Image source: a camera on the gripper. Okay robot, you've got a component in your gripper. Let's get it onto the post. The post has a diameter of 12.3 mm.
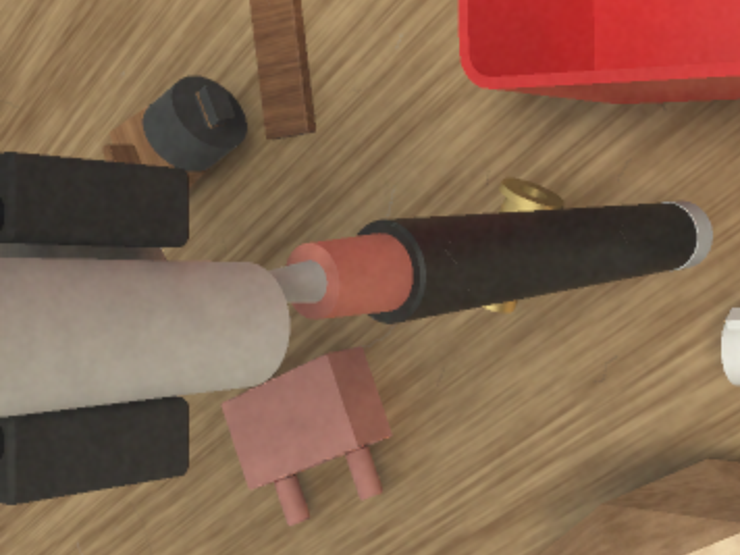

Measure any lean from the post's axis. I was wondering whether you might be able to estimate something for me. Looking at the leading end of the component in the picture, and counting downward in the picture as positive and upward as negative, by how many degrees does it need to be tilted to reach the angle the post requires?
-5°
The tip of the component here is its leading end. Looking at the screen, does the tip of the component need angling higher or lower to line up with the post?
Higher
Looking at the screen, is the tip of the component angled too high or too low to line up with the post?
Too low
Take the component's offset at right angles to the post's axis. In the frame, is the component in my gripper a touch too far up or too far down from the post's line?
down
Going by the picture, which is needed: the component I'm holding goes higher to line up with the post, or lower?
higher
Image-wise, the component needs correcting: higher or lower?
Higher
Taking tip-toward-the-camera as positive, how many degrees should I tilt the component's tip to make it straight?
3 degrees
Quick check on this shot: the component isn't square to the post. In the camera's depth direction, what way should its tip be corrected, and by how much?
Toward the camera, 3°
